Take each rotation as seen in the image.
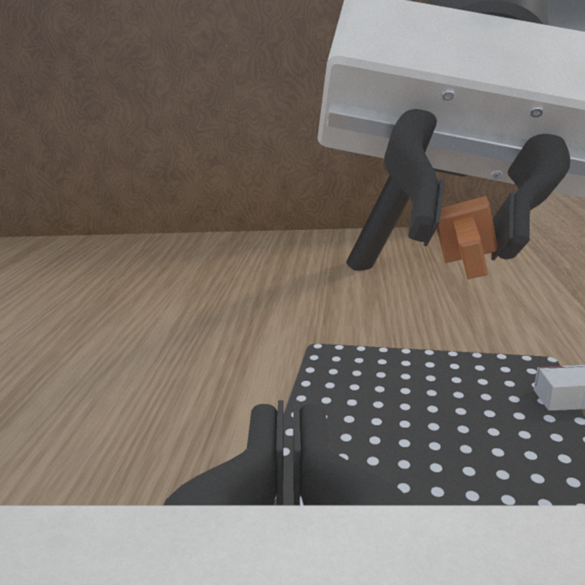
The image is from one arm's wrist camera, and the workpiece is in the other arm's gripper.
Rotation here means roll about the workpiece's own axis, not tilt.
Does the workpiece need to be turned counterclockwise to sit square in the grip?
No
